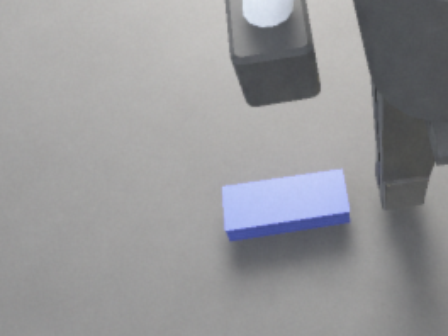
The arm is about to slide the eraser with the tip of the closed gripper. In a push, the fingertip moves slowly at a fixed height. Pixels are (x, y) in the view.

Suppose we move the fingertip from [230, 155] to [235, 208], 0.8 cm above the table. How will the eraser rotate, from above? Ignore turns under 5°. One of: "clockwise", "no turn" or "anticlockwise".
anticlockwise

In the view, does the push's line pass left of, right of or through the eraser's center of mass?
Left of it
